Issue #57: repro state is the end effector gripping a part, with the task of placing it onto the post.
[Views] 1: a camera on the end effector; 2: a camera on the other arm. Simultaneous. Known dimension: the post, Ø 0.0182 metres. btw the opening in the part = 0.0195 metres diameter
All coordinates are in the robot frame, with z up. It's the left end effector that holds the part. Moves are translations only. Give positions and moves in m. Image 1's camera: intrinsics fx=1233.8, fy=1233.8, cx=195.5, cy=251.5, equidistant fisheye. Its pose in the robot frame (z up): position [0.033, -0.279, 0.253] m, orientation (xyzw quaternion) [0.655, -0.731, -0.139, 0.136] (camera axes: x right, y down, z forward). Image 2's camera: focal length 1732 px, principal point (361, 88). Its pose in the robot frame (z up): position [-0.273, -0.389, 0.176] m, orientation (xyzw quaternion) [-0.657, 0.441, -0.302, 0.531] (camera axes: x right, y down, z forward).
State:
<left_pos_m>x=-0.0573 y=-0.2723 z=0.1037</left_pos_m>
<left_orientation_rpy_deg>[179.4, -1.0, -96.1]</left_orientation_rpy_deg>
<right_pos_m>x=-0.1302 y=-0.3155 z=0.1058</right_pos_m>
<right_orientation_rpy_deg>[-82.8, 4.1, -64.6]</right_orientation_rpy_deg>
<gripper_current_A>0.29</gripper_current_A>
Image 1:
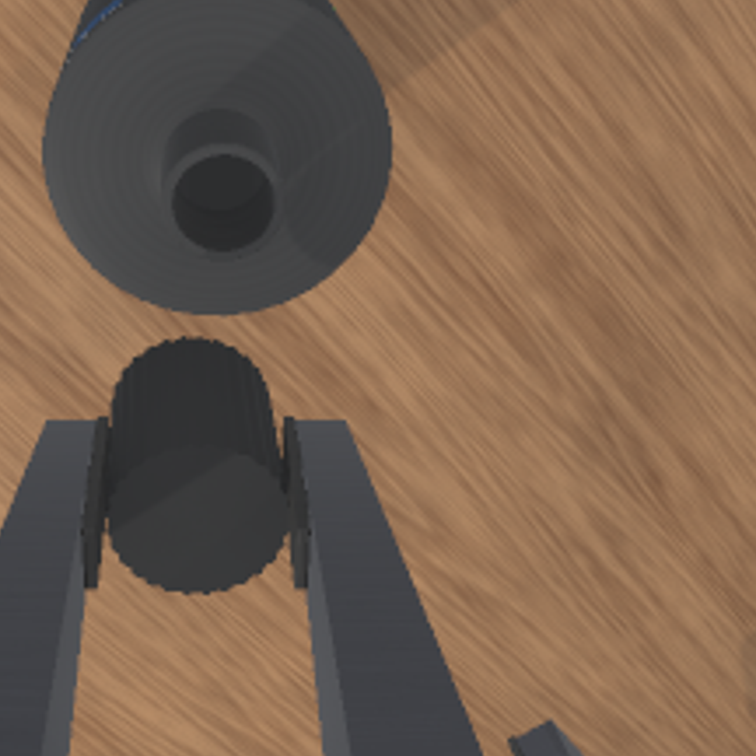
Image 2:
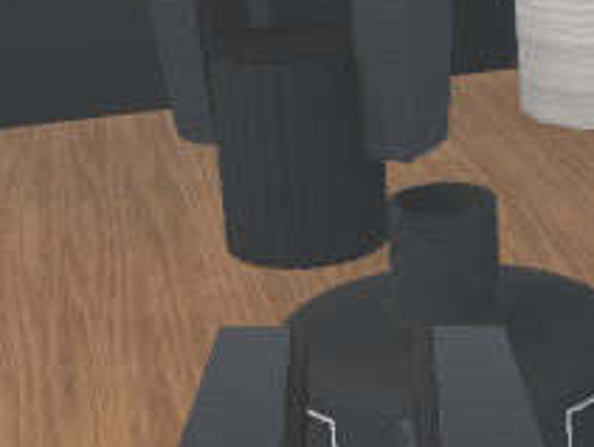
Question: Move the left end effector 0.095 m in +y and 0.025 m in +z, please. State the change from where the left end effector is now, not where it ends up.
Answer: x=0.0000 y=0.0950 z=0.0250
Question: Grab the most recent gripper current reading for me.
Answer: 0.29 A
